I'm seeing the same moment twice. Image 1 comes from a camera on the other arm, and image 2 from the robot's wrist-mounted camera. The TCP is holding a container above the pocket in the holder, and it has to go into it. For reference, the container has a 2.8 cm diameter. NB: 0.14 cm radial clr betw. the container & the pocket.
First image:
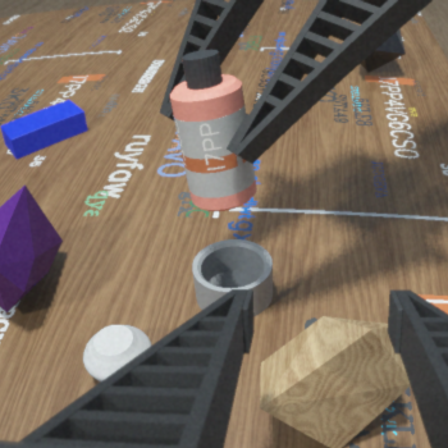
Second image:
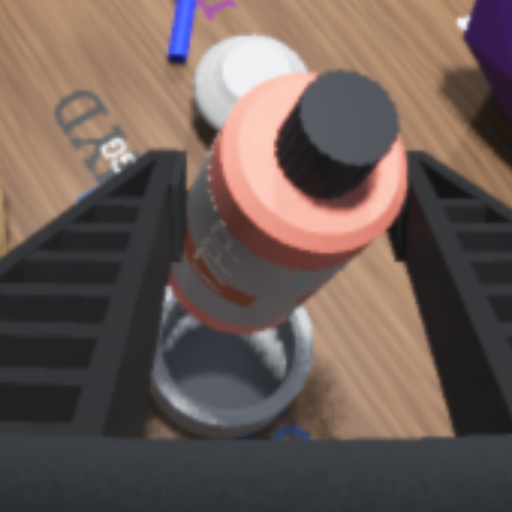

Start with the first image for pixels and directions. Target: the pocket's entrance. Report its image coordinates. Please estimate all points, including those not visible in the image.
(232, 264)

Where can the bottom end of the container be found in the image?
(224, 197)

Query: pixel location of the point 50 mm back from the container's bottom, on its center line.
(205, 85)

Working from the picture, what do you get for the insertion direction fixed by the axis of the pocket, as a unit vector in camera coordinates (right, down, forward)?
[-0.04, 0.71, 0.71]

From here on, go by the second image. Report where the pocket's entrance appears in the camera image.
(229, 342)

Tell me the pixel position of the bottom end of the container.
(234, 264)

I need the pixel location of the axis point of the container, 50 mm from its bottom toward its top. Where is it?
(320, 155)

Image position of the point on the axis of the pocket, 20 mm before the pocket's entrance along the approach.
(238, 319)

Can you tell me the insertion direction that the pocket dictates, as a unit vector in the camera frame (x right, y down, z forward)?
[-0.13, 0.39, 0.91]

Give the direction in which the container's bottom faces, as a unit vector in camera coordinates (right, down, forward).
[-0.27, 0.38, 0.88]

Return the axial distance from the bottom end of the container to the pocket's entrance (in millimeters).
42.4 mm

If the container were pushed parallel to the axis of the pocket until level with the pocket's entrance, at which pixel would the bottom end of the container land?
(216, 321)

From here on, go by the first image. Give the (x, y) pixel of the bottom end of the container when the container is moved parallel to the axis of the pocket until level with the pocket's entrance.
(230, 271)

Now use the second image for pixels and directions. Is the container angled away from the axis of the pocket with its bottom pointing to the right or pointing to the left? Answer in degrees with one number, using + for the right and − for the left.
-7.7

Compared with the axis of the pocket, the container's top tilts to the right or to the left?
Right

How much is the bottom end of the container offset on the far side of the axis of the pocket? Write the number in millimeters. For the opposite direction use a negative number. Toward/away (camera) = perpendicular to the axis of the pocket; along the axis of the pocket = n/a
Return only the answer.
3.5

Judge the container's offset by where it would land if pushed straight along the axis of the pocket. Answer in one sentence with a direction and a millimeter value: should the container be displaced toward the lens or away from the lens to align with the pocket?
It should be displaced 3.5 mm toward the lens.

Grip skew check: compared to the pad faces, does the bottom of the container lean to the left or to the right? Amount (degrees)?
Left, 15.2°

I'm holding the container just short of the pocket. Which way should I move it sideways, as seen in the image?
Right.

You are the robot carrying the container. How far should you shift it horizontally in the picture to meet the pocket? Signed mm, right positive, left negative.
+4.3 mm

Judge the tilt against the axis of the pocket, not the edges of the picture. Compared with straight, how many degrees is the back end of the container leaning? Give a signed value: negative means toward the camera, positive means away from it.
+2.8°

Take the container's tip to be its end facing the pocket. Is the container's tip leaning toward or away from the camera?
It's leaning toward the camera.

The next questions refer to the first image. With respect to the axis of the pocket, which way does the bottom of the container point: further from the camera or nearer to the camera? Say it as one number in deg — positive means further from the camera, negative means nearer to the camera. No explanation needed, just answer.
-5.7

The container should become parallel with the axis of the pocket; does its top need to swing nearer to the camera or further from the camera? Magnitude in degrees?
Nearer, 5.7°
